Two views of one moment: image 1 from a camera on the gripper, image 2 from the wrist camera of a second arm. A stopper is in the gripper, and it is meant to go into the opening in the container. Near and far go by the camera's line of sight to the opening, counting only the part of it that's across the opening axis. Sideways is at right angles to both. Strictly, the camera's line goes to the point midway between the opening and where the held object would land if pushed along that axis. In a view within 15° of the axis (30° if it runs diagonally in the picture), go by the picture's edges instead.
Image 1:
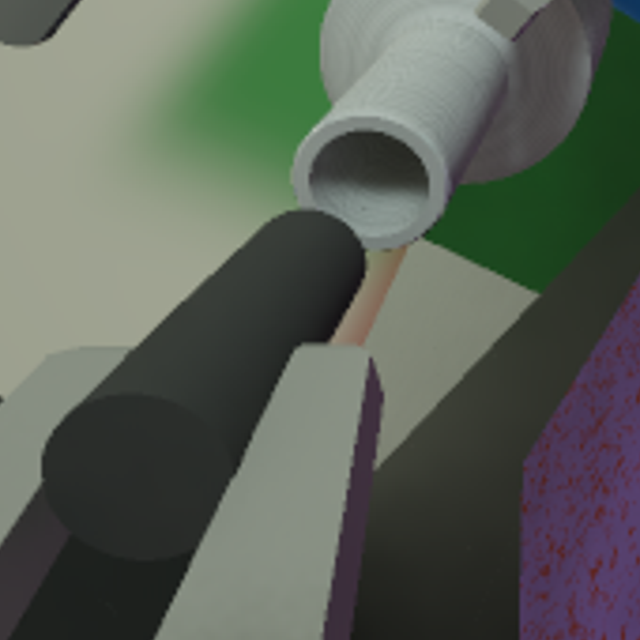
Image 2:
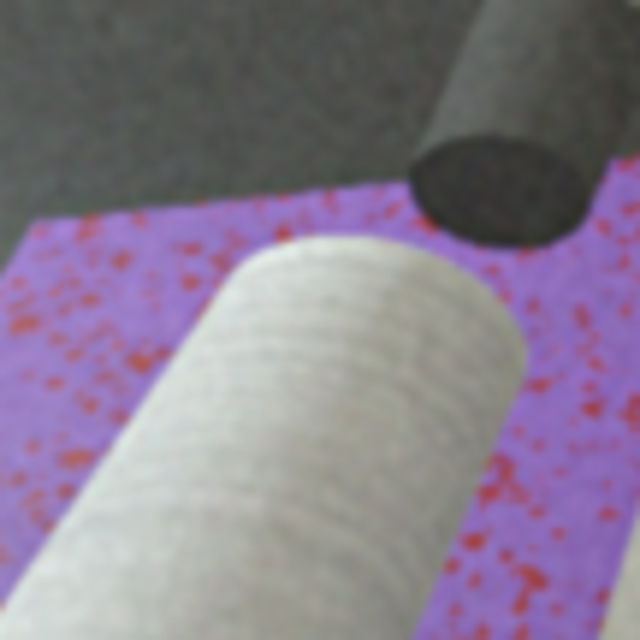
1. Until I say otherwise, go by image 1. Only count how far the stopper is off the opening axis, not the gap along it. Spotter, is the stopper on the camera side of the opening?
No
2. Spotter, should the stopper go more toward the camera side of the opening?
Yes
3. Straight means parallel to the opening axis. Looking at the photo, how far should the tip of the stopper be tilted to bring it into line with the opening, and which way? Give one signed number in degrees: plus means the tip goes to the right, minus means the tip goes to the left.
-2°
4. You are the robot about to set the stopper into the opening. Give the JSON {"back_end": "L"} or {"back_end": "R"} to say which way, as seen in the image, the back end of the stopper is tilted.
{"back_end": "L"}
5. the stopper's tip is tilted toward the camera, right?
no
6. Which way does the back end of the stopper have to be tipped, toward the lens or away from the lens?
Away from the lens
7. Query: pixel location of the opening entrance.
(369, 184)
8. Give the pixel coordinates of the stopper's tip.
(308, 261)
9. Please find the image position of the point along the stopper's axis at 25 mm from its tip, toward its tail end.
(151, 461)
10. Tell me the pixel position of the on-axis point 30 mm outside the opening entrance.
(221, 392)
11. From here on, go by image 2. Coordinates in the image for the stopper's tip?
(500, 195)
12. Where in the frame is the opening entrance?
(378, 334)
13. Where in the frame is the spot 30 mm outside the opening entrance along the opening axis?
(558, 7)
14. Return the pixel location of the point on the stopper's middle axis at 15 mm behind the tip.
(569, 37)
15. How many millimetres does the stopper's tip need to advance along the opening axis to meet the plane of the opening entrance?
11 mm
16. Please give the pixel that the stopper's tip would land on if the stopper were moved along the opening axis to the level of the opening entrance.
(430, 332)
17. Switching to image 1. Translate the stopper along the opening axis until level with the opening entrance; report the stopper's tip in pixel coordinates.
(352, 201)
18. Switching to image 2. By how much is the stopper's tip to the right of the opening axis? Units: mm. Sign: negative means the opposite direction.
3
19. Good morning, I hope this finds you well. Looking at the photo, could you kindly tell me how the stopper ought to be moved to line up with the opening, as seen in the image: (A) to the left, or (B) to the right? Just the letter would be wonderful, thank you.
A
